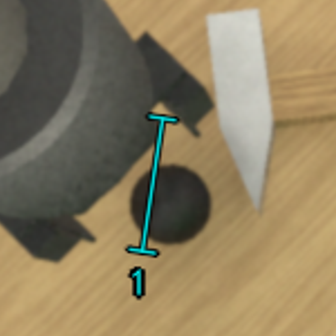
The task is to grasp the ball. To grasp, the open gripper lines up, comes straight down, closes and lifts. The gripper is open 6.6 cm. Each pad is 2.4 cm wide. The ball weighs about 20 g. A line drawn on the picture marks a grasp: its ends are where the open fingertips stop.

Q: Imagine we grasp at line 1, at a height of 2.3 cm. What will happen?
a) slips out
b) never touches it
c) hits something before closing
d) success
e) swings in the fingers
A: d
